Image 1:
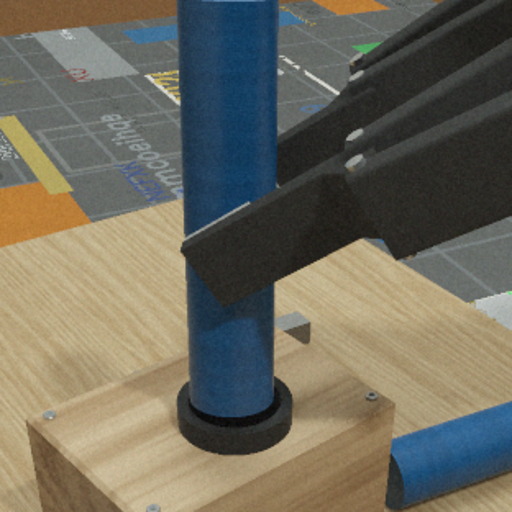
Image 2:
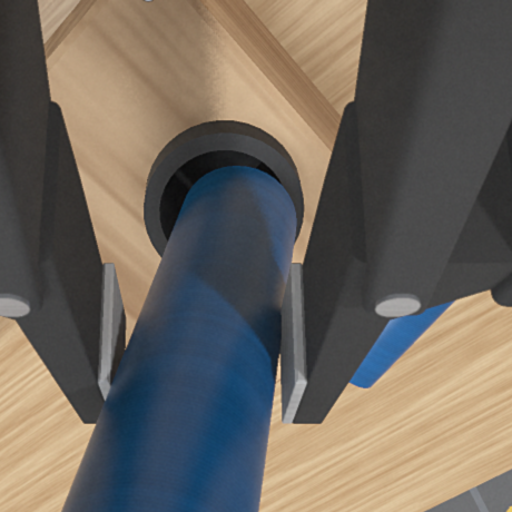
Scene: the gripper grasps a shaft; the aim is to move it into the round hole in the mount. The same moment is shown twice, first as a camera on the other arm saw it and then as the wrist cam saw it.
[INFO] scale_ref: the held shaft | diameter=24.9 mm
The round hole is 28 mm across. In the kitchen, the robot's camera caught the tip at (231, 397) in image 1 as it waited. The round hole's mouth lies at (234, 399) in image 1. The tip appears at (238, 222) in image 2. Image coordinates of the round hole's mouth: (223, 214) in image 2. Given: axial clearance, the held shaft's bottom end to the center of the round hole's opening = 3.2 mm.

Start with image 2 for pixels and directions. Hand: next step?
Tilt the shaft's tail end 8° right, pivoting on its tip. Shift the shaft 3.1 mm left. Then push it straight in.

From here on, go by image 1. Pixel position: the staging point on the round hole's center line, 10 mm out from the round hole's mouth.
(234, 372)

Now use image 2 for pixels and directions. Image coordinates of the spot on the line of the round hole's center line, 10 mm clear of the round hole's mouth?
(224, 234)

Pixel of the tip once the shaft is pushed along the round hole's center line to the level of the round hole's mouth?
(238, 216)

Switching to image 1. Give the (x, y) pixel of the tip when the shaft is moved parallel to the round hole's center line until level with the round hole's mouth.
(232, 405)

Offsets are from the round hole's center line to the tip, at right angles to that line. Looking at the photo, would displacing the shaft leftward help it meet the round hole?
No

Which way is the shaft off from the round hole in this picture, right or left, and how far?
Left, 0.9 mm
